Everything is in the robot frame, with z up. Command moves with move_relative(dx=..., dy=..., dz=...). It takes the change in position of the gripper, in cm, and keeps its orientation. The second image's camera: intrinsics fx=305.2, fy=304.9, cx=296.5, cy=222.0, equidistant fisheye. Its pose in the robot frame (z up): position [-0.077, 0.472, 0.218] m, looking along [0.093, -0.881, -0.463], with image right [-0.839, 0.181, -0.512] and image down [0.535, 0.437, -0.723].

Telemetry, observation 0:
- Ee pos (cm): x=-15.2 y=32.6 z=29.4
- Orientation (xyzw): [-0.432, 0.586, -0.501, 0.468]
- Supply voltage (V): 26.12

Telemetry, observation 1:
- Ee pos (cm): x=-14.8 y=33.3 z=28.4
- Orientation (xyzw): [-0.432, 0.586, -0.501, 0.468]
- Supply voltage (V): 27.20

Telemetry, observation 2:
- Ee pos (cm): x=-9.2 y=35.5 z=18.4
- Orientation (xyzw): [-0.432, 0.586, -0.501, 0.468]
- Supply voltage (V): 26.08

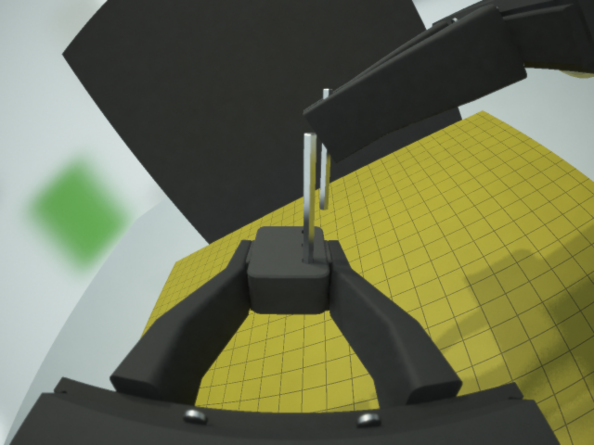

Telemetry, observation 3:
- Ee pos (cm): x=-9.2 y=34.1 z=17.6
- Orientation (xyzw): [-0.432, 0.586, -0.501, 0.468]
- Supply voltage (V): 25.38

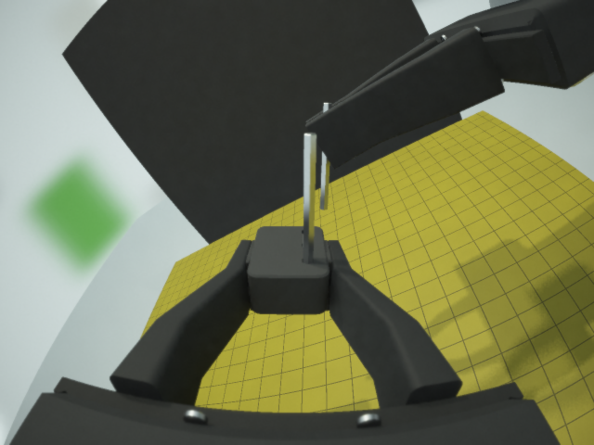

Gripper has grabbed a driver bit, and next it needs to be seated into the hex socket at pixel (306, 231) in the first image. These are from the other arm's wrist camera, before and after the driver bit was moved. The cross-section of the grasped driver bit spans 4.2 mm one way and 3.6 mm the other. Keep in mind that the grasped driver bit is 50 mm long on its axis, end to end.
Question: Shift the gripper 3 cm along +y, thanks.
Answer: move_relative(dx=0.0, dy=3.0, dz=0.0)

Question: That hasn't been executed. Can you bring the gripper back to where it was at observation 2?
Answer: move_relative(dx=0.0, dy=1.4, dz=0.8)

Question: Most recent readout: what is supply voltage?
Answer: 25.38 V
